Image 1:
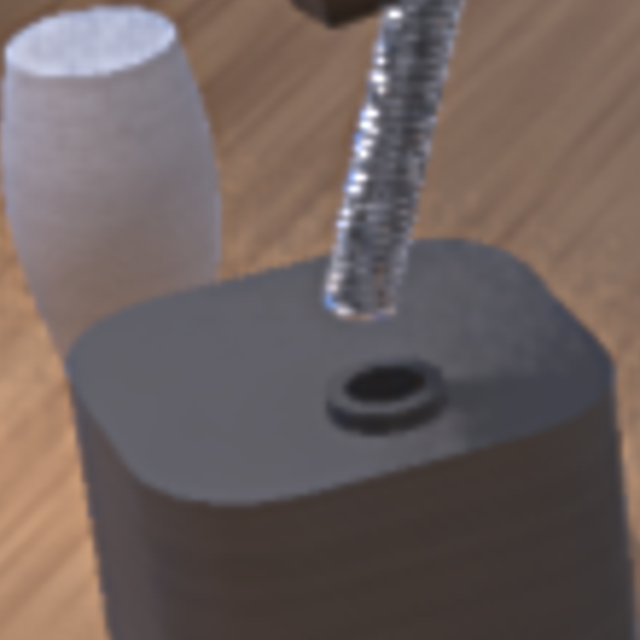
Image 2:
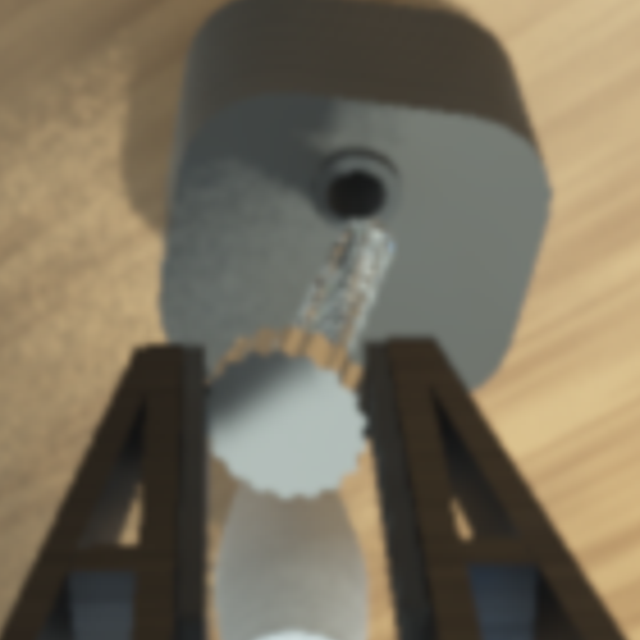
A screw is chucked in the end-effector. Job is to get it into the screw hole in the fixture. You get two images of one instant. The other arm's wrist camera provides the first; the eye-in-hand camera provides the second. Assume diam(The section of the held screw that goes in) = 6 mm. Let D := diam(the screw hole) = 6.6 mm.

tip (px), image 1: (358, 304)
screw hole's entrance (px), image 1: (384, 384)
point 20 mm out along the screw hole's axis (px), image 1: (357, 160)
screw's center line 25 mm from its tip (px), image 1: (419, 21)
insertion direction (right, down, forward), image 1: [0.13, 0.89, 0.43]
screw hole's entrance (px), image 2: (356, 196)
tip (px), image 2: (365, 243)
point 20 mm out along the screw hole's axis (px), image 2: (369, 303)
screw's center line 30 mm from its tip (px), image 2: (302, 381)
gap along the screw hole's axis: 7 mm
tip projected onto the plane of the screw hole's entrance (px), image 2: (361, 209)
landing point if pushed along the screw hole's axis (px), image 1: (367, 379)
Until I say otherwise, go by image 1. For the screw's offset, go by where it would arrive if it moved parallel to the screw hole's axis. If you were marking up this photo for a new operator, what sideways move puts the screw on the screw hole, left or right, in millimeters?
Right, 1 mm
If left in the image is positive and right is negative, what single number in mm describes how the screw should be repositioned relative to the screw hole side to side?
-1 mm
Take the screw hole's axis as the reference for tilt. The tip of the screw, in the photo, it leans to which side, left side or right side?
left
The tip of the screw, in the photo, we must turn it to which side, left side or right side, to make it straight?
right
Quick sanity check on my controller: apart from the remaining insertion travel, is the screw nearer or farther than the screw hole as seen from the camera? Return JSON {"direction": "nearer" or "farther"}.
{"direction": "farther"}
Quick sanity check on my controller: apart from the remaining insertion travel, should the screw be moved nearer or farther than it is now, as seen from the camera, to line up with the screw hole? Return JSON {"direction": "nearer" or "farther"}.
{"direction": "nearer"}
